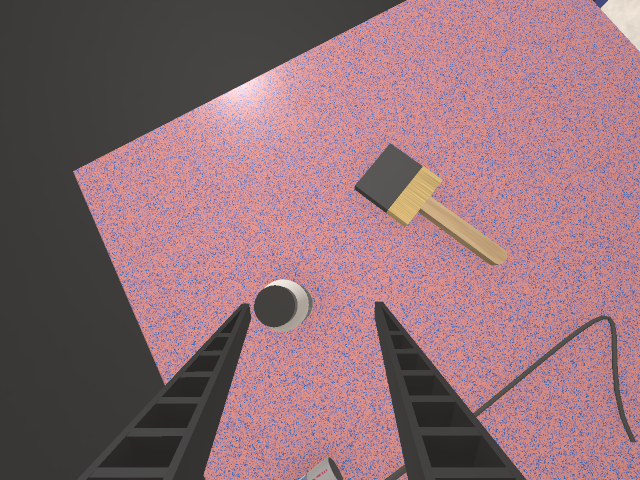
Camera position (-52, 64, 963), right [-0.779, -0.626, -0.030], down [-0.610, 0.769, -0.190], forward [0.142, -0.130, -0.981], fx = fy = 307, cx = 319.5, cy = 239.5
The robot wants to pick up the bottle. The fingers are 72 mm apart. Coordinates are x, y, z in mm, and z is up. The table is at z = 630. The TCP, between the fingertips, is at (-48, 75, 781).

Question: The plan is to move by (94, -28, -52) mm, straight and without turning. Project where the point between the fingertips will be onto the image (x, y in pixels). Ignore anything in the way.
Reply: (246, 204)

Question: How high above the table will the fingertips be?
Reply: 99 mm

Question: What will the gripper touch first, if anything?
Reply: Nothing

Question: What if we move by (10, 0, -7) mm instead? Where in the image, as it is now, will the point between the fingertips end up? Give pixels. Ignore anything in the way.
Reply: (299, 298)

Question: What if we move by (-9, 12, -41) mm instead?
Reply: (314, 329)

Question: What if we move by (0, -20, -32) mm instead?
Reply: (333, 284)

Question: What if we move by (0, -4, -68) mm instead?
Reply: (320, 302)

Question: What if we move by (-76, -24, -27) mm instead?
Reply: (429, 354)

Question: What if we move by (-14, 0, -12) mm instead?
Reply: (330, 323)

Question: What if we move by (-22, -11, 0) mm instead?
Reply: (353, 319)

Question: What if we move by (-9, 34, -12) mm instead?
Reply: (288, 364)
